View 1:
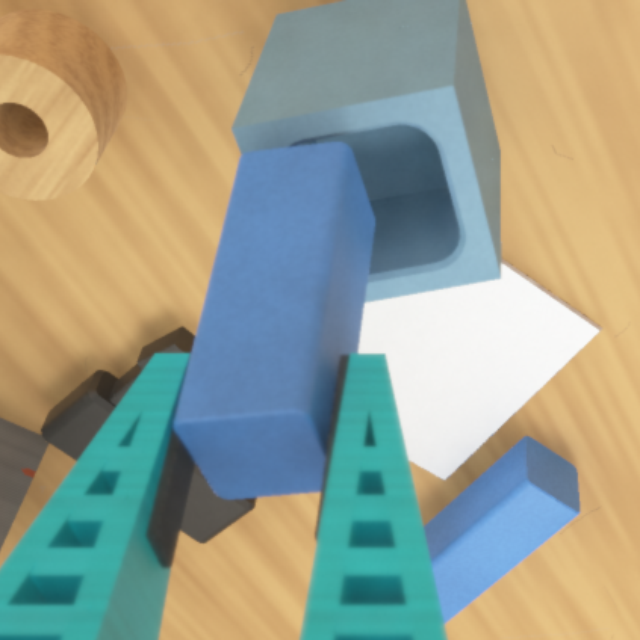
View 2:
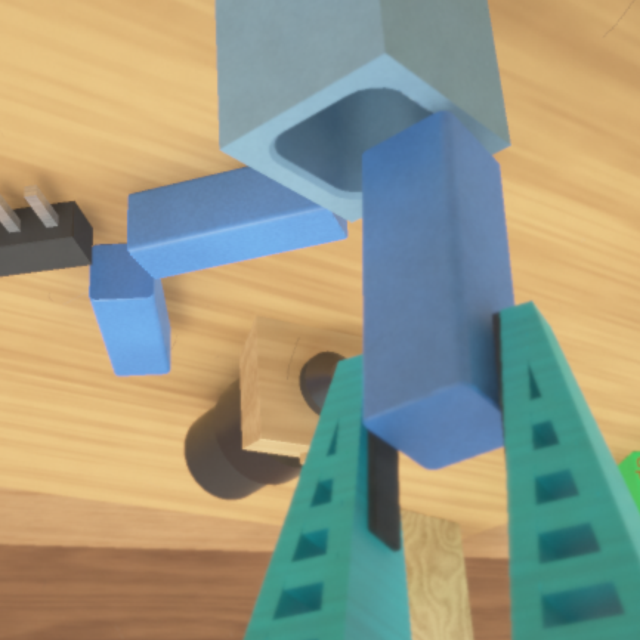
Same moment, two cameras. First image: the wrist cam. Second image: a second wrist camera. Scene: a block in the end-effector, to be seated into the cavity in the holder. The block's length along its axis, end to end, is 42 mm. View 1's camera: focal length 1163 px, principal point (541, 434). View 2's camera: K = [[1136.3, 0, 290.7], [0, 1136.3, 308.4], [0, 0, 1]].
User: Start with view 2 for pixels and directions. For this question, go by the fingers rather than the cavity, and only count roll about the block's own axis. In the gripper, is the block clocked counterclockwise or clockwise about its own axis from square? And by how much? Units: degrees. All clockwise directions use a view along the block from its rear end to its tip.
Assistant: 8° counterclockwise
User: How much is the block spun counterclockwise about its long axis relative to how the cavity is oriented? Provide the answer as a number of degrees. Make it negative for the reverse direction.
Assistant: -2
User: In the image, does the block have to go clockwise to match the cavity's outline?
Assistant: No.
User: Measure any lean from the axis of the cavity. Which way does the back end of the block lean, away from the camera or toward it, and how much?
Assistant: Toward the camera, 12 degrees.
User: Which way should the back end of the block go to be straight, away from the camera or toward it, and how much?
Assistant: Away from the camera, 12 degrees.
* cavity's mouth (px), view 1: (373, 207)
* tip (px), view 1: (309, 190)
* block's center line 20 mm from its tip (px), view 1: (288, 305)
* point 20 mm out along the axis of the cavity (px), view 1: (359, 292)
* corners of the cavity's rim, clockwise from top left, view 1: (271, 151), (430, 120), (467, 260), (321, 286)
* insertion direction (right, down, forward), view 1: [-0.03, -0.64, 0.77]
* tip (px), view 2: (431, 160)
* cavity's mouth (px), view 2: (366, 147)
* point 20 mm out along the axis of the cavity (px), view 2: (379, 279)
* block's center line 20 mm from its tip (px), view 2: (437, 277)
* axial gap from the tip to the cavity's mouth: 3 mm
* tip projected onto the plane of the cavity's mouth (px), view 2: (428, 143)
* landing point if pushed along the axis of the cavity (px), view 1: (312, 179)
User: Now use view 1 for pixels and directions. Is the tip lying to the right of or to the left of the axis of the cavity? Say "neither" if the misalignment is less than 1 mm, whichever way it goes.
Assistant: left
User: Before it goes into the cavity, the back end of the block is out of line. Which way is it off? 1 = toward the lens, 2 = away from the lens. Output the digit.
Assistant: 2
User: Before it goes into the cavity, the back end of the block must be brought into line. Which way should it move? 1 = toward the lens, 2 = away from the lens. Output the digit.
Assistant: 1
